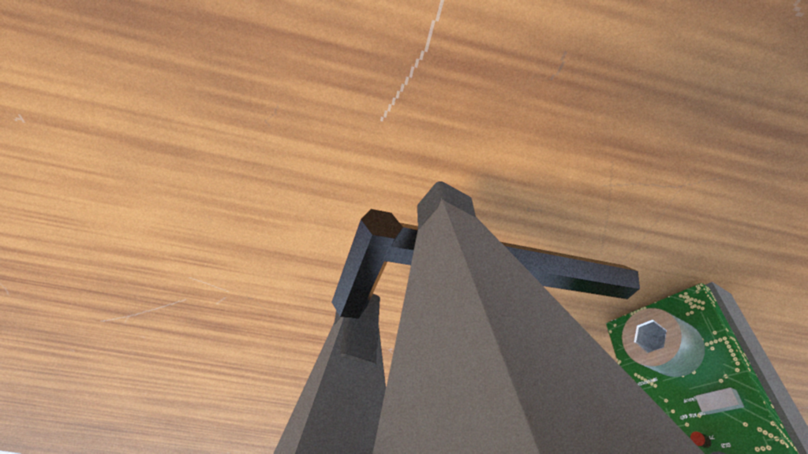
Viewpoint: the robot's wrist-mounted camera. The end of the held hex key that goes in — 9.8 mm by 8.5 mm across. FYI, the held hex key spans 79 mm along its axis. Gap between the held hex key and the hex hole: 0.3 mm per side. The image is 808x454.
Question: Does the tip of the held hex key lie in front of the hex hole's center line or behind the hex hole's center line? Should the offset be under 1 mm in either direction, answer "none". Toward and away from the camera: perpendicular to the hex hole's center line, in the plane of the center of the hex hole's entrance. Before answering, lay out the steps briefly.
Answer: Leading end at (627, 282), hex hole at (650, 336)
Gap along the axis ≈ 31.0 mm
Pushed straight in, it lands at (690, 317)
Its miss has a component of 25.0 px toward the viewer
Scale that way ≈ 3.23 px/mm
Offset = 25.0 / 3.23 = 7.7 mm
=> in front
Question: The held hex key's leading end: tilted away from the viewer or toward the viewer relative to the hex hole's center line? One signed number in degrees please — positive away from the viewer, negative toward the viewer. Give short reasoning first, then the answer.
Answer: If it were straight, the held hex key would be seen about 39° from end-on
It's seen about 42° from end-on
Its back end leans 42 - 39 = 3° away from the viewer, so its leading end points toward the viewer
=> -3
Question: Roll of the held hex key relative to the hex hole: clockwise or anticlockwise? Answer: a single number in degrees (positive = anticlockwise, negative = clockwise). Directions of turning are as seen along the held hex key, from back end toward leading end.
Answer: 8
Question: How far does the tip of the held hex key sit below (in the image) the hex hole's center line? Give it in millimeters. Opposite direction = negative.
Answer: -11.4
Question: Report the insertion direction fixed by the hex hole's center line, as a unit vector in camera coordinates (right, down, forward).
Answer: [0.84, 0.41, 0.35]
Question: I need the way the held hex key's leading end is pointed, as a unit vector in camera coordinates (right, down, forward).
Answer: [0.94, 0.18, 0.29]
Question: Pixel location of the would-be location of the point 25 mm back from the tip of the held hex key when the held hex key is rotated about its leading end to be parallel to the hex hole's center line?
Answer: (566, 248)
